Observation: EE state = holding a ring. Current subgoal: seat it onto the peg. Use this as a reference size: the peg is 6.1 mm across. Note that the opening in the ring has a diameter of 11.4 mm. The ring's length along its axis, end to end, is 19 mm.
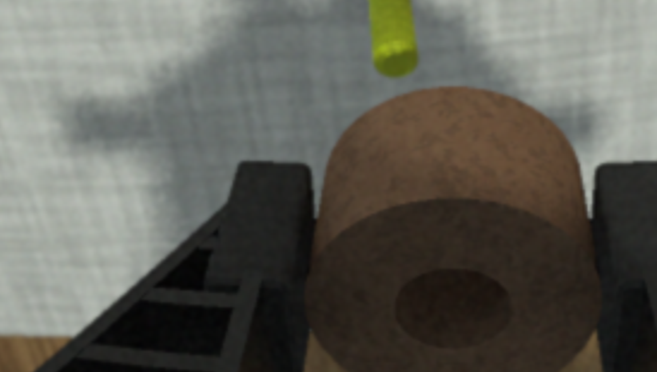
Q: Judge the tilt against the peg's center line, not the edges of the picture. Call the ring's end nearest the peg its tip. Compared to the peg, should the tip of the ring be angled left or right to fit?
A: Left.

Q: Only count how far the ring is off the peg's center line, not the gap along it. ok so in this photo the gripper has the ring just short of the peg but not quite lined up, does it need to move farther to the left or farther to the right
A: farther to the left

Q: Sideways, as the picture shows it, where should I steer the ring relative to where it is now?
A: Further left

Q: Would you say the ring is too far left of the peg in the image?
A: No

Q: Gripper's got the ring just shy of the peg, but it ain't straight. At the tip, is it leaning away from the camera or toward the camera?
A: Away

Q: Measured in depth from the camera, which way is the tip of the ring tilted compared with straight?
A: Away from the camera
